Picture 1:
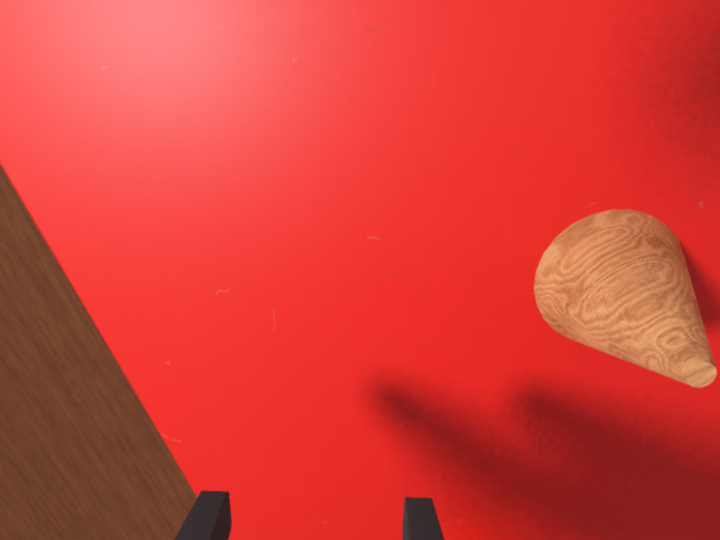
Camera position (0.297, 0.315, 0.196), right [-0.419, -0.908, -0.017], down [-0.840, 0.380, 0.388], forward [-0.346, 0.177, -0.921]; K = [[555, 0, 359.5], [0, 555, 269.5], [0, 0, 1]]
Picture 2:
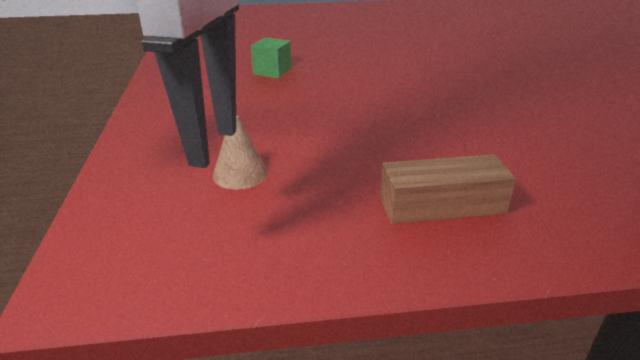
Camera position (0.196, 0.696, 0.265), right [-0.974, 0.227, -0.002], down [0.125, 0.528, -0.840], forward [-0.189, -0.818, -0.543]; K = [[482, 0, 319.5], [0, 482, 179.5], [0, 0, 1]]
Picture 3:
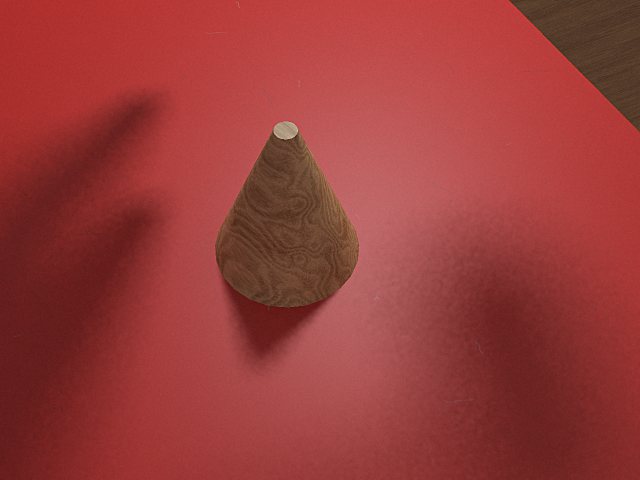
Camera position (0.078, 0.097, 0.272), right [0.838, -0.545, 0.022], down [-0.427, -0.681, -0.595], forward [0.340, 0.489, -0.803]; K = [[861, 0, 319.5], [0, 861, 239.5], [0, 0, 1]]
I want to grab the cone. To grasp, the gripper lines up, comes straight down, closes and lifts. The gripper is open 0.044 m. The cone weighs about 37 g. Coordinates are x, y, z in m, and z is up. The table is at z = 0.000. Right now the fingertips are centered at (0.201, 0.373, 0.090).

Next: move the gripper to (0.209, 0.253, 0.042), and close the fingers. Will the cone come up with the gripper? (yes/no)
no

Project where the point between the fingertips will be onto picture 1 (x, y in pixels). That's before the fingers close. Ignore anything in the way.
(690, 238)

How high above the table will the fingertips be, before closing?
0.042 m

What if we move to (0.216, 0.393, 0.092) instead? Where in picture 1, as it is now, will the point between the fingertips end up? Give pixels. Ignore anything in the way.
(216, 502)

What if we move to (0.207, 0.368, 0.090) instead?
(321, 489)
